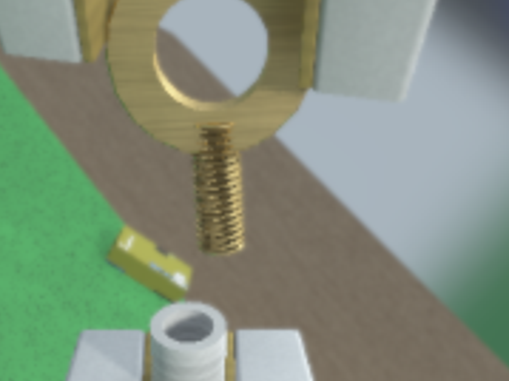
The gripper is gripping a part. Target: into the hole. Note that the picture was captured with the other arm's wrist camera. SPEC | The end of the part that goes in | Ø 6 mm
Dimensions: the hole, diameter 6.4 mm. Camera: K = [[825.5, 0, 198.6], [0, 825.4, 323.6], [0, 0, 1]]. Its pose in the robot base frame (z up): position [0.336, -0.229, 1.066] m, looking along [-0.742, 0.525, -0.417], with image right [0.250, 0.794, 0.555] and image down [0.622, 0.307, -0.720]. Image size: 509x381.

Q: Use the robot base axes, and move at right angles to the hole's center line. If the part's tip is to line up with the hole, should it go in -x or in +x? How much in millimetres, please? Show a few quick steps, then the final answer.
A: Move right ≈ -4.0 mm, along [0.26, 0.79, 0.55]
Move away from the camera ≈ -7.1 mm, along [-0.97, 0.21, 0.15]
x: -4.0 × 0.26 + -7.1 × -0.97 = 5.8 mm
Answer: +x, 5.8 mm

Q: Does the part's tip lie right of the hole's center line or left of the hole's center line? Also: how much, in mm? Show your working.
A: Tip at (220, 246), hole at (188, 325)
Gap along the axis ≈ 7.0 mm
Pushed straight in, it lands at (219, 290)
Its miss has a component of 31.5 px right
Scale that way ≈ 7.9 px/mm
Offset = 31.5 / 7.9 = 4.0 mm
Answer: right, 4.0 mm

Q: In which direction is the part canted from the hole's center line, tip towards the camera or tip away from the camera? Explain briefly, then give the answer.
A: If it were straight, the part would be seen about 55° from end-on
It's seen about 65° from end-on
Its tail end leans 65 - 55 = 10° away from the camera, so its tip points towards the camera
Answer: towards

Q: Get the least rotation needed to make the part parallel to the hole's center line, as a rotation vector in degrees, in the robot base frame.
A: [-1, 9, 6]

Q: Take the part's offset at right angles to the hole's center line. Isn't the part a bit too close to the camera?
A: No

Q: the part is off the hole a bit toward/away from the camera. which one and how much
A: away, 7.1 mm

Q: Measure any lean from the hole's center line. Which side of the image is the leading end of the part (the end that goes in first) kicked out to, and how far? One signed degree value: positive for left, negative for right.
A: -3°

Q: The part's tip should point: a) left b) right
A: a

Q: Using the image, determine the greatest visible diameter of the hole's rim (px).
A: 52 px

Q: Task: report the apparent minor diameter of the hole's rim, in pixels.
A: 33 px

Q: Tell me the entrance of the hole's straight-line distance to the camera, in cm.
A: 10.2 cm

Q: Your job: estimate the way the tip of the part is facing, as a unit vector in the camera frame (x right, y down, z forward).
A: [0.06, 0.86, 0.50]

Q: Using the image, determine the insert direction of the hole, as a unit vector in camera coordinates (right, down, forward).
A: [0.00, 0.77, 0.64]

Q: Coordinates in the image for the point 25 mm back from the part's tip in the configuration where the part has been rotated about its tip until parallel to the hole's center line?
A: (224, 49)
